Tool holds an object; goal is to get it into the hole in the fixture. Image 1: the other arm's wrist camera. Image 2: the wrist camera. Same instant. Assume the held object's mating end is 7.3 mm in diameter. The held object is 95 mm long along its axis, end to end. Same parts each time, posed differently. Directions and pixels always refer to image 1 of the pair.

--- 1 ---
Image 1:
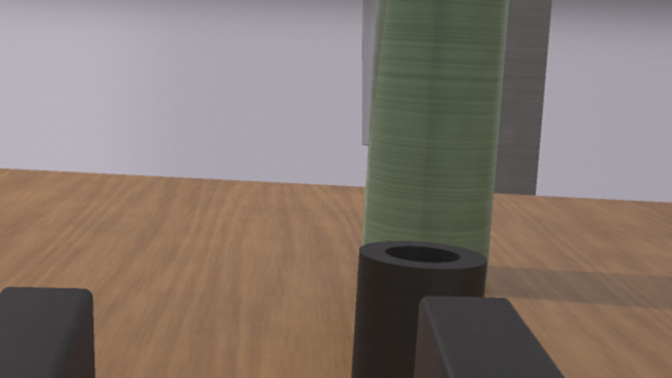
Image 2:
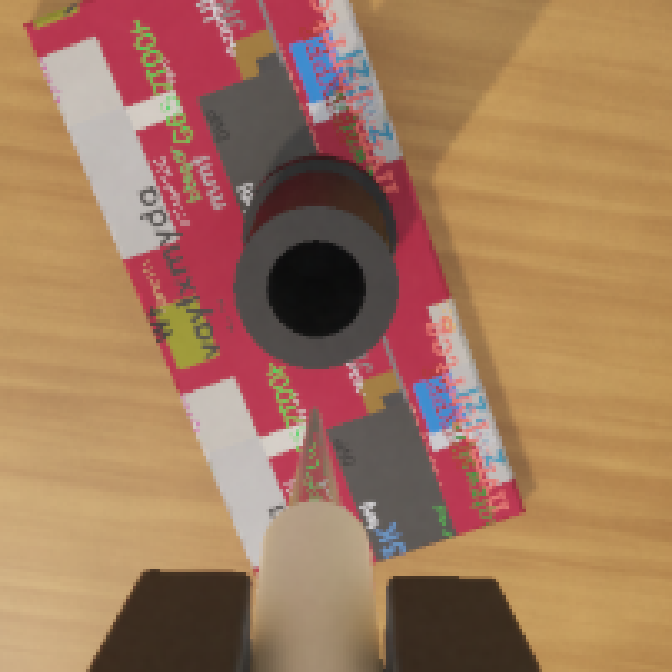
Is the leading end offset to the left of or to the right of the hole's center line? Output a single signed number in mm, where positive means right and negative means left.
-12
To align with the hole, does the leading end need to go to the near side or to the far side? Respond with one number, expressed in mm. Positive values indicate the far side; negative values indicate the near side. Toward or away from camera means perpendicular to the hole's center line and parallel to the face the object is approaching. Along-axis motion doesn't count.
4
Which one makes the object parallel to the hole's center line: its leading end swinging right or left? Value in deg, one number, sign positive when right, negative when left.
0
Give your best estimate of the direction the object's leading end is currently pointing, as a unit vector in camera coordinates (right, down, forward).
[-0.05, 0.99, 0.14]

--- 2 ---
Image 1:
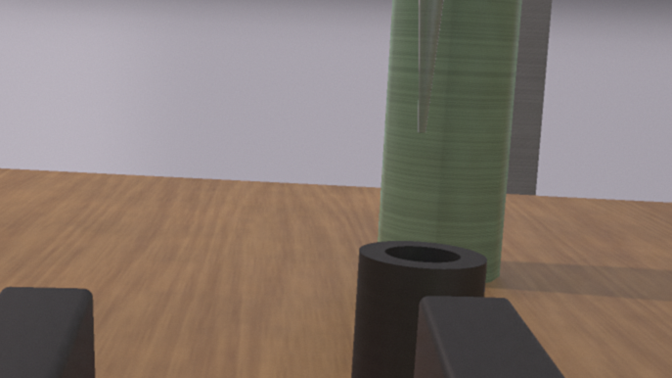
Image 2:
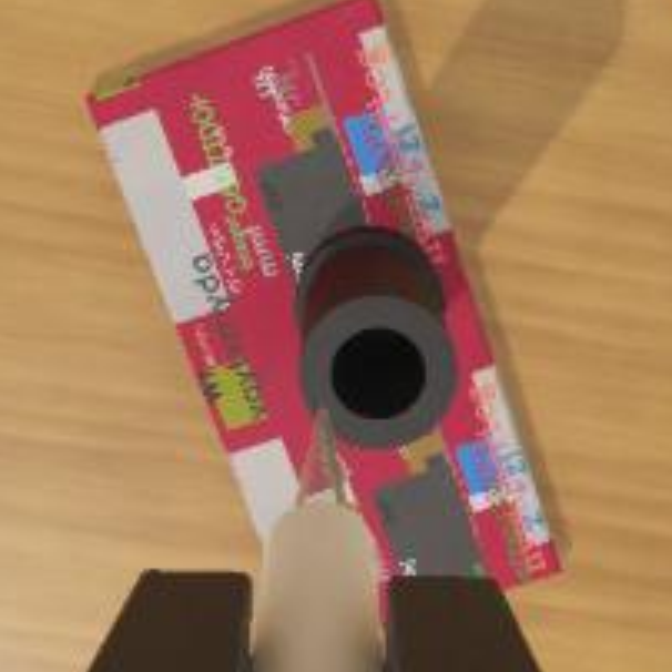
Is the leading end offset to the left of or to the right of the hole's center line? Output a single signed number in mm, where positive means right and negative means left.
-2
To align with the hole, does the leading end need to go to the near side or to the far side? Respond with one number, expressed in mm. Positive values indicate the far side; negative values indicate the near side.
-8
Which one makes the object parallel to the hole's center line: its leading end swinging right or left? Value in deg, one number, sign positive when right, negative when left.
0
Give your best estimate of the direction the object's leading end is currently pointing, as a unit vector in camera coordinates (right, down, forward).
[-0.05, 0.99, 0.12]
